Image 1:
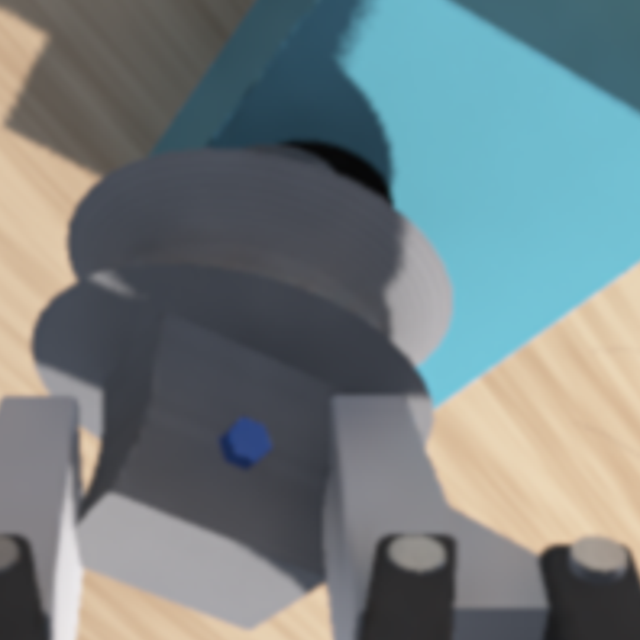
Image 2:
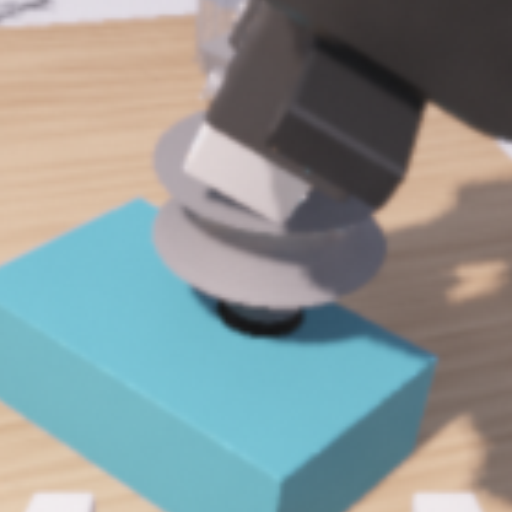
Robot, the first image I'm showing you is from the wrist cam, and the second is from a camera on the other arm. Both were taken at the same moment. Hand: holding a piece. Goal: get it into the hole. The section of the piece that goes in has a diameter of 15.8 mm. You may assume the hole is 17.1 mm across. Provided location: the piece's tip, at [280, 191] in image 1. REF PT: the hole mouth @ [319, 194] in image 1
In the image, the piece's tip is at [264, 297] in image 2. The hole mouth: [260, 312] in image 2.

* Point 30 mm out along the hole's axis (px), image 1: [255, 409]
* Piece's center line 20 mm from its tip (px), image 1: [244, 332]
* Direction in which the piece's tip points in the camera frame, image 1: [0.22, -0.86, 0.47]
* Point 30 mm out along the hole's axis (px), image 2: [276, 163]
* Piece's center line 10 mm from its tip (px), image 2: [268, 252]
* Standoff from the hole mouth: 0.4 mm
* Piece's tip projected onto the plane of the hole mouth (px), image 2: [264, 299]
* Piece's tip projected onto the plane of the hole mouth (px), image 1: [280, 188]

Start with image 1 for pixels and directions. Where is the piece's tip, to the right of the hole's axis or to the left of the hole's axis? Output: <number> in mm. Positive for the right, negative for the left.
-4.4

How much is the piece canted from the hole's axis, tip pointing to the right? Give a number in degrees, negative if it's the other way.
-2

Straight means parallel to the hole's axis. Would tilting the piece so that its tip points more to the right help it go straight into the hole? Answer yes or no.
yes

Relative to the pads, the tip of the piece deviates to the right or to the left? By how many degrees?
Right, 13 deg
